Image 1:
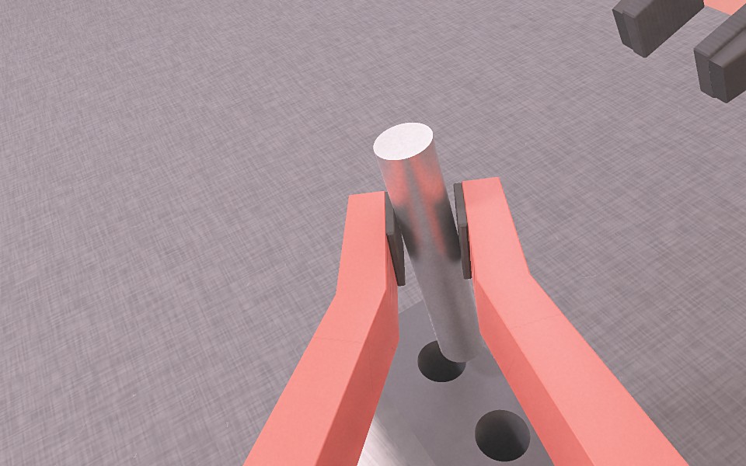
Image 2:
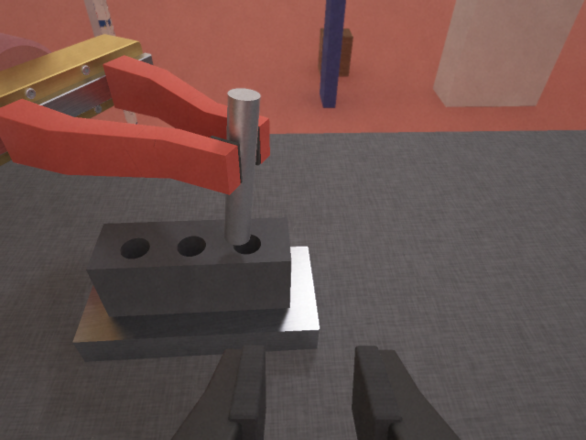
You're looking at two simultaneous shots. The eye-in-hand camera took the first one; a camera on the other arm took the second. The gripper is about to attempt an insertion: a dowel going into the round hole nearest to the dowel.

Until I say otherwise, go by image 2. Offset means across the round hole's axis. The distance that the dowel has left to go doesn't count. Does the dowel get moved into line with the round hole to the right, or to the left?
right

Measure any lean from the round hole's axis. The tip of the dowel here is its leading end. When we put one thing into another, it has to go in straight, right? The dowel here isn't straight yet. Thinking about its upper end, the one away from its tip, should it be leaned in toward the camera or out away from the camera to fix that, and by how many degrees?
In toward the camera, 4 degrees.

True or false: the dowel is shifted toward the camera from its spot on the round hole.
True

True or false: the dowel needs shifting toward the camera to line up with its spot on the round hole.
False

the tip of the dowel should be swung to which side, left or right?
right

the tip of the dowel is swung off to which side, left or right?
left
